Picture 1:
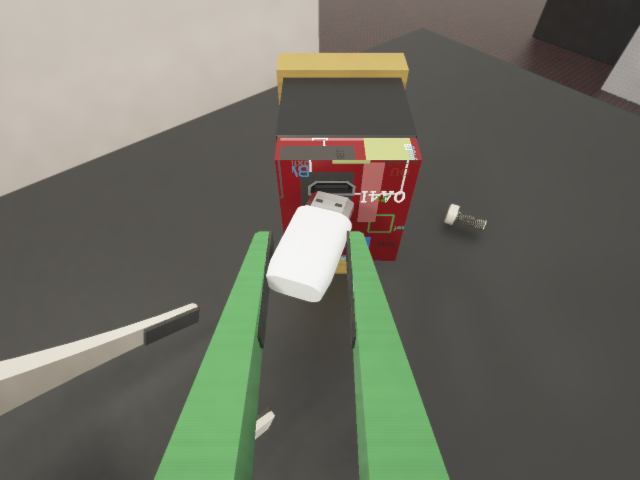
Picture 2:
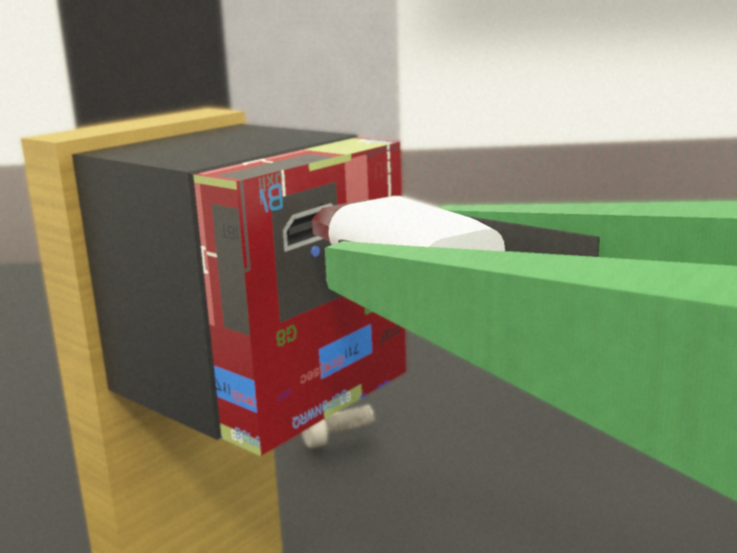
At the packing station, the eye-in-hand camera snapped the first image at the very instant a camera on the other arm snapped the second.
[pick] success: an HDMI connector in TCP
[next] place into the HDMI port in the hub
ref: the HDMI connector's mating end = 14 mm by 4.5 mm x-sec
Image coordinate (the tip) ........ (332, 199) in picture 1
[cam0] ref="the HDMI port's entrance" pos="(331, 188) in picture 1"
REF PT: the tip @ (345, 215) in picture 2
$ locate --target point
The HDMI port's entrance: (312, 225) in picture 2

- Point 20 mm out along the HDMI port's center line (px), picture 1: (332, 233)
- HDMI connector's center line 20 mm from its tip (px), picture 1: (312, 245)
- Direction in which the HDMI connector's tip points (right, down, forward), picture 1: [0.32, -0.73, 0.61]
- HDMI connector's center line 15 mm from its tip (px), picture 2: (389, 231)
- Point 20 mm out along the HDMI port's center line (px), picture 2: (395, 241)
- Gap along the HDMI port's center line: 8.3 mm
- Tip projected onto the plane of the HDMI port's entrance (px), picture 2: (312, 209)
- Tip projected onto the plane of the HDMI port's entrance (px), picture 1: (332, 181)

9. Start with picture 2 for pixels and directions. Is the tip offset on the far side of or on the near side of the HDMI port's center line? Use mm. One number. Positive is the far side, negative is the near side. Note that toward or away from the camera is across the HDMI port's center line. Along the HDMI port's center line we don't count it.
-0.9

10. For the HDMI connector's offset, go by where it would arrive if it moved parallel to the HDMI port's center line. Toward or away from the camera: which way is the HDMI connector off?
Toward the camera

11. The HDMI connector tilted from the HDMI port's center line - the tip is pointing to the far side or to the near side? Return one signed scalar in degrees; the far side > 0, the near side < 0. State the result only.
18

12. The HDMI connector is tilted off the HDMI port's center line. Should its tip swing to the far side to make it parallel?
No

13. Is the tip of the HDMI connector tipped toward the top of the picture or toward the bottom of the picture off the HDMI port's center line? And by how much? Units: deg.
6° up

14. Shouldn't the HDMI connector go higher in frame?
No

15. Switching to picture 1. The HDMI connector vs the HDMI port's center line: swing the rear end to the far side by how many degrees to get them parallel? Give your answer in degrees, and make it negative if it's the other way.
1
